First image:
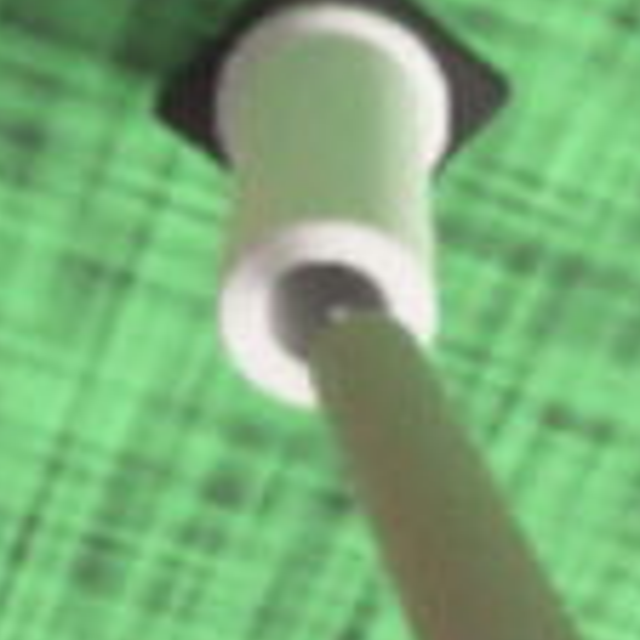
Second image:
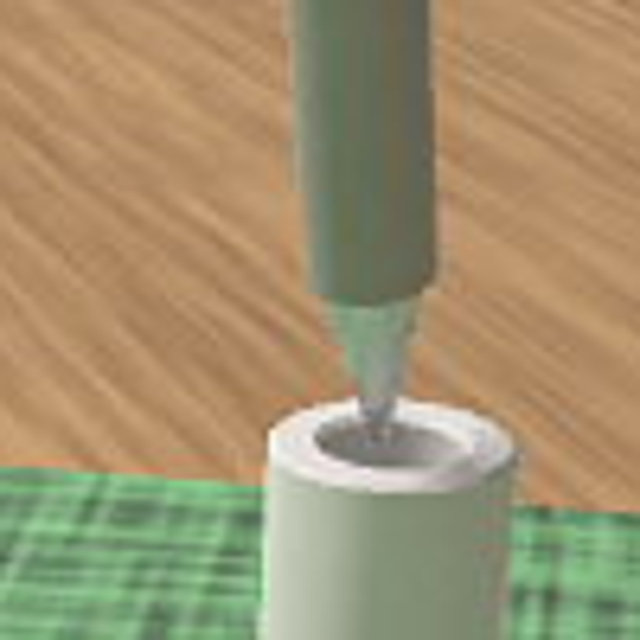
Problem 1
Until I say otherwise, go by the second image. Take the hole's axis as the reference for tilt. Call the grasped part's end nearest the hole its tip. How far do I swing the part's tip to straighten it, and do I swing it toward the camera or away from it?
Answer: 13°, toward the camera
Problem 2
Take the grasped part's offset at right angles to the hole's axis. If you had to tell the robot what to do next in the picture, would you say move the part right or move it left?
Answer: I'd say move it right.
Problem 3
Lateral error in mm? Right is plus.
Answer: -0.8 mm
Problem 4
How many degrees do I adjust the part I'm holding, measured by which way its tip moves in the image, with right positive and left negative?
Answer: -6°
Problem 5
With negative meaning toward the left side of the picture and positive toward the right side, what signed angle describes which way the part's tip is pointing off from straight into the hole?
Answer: +6°
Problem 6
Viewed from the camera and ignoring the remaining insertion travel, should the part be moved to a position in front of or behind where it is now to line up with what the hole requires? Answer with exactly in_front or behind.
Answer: behind
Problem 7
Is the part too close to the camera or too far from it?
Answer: Too close
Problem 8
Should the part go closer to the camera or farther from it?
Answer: Farther
